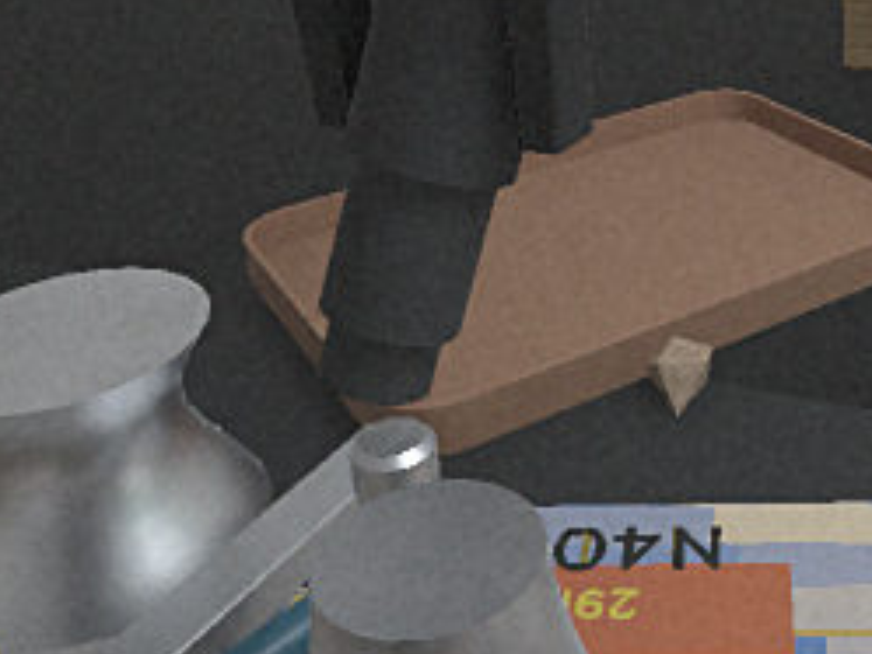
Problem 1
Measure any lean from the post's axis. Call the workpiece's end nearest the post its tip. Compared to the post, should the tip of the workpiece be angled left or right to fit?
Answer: Right.
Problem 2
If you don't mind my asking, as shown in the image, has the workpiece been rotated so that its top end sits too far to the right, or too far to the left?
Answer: Its top end sits 20° too far to the right.
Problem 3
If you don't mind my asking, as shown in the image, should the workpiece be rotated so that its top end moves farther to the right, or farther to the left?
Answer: Its top end should move 20° farther to the left.
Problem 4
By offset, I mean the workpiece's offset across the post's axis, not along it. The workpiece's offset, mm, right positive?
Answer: -1.7 mm
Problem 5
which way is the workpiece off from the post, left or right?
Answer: left
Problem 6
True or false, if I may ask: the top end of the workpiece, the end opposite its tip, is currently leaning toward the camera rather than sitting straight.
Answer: False
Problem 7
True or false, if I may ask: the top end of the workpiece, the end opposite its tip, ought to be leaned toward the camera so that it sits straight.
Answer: True
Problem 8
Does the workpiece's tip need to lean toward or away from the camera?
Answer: It needs to lean away from the camera.
